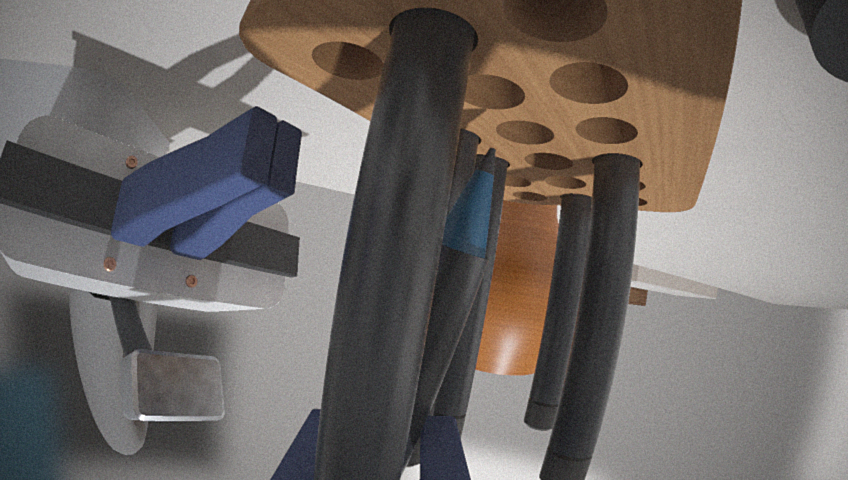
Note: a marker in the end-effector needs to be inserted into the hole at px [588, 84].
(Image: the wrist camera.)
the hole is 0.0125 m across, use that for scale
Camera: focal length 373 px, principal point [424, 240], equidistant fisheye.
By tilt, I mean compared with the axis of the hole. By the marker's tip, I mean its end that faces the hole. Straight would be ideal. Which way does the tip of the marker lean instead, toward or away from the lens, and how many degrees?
Toward the lens, 6°
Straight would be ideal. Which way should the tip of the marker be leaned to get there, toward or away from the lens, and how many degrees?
Away from the lens, 6°
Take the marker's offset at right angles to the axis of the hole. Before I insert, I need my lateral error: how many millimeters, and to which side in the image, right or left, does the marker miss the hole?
15 mm, left
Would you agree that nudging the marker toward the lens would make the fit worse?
No
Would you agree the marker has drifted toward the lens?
No
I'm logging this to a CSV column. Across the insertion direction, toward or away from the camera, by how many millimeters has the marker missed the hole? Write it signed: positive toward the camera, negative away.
-10
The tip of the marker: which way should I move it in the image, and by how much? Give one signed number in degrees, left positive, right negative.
11°
